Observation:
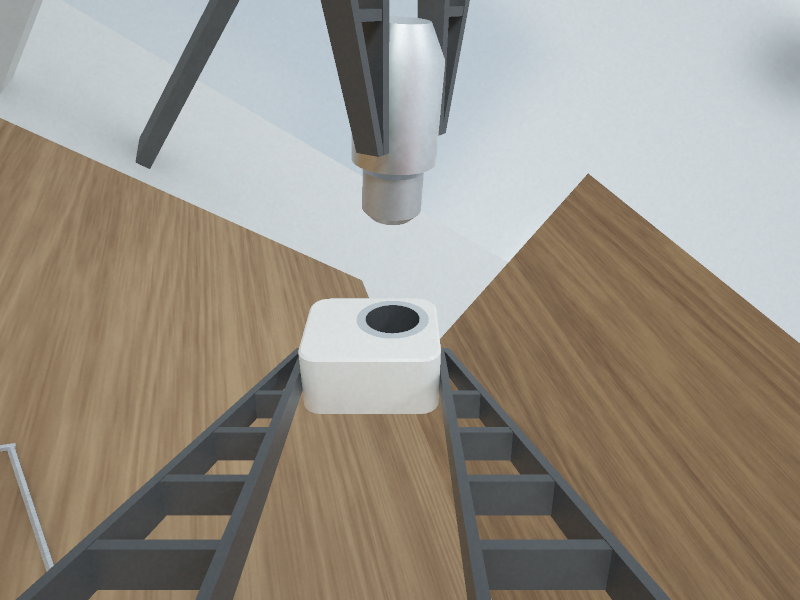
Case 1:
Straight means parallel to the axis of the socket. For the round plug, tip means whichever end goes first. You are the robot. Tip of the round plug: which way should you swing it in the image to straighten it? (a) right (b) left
a
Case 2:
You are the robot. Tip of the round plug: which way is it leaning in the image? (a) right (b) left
b
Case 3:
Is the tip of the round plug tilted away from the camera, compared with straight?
Yes
